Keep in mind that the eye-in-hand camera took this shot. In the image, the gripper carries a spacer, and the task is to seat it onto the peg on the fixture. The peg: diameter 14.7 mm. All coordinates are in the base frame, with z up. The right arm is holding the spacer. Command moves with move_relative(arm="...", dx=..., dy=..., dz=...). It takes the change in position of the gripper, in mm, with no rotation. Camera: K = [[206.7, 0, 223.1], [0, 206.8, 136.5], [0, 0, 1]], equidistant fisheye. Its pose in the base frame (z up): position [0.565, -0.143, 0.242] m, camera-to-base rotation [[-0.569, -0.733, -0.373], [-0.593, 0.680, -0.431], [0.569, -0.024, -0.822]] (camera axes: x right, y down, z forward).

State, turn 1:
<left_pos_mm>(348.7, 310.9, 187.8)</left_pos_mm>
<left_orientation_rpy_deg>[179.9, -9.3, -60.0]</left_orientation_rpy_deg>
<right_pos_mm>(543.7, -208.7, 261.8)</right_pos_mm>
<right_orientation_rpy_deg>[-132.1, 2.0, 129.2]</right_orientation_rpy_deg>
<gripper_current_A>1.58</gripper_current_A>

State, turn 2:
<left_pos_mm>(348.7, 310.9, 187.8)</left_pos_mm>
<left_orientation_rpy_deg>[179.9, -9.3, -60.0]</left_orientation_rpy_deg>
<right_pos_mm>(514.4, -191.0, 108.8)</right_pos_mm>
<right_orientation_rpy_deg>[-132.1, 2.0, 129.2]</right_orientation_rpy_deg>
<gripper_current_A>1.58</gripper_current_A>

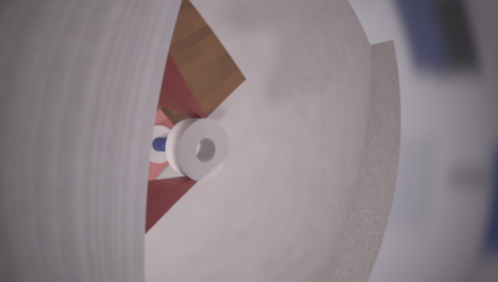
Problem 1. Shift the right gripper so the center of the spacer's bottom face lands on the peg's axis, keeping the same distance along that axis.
move_relative(arm="right", dx=-0.2, dy=-1.7, dz=0.0)
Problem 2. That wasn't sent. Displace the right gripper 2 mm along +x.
move_relative(arm="right", dx=2.0, dy=0.0, dz=0.0)
